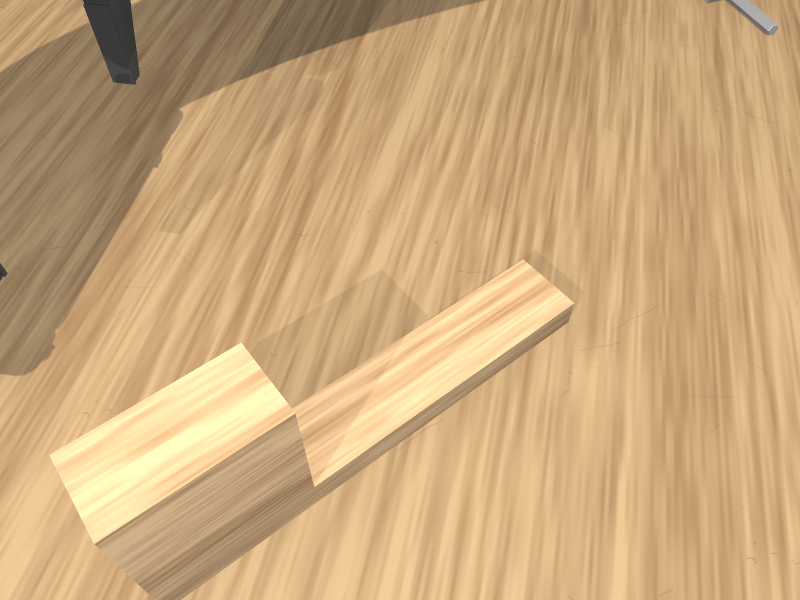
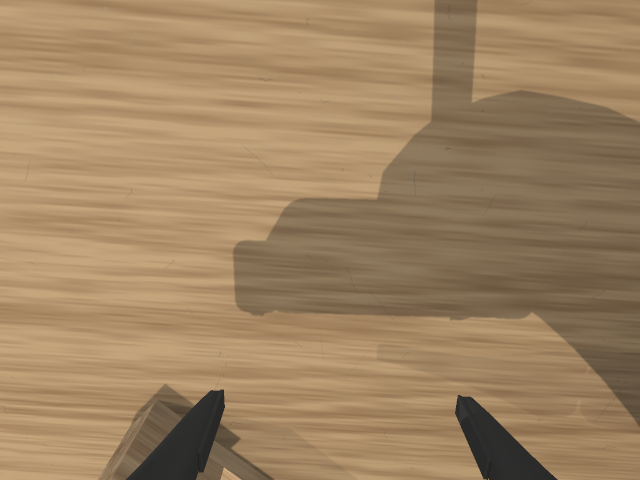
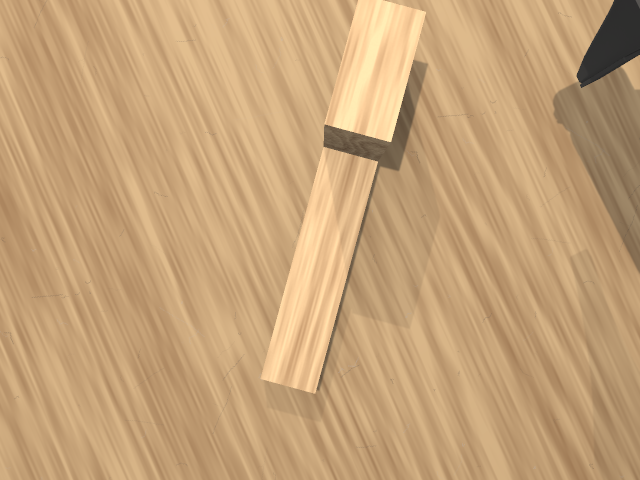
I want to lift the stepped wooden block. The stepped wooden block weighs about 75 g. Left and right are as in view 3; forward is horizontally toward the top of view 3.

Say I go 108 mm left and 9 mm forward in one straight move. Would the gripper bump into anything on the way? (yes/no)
yes
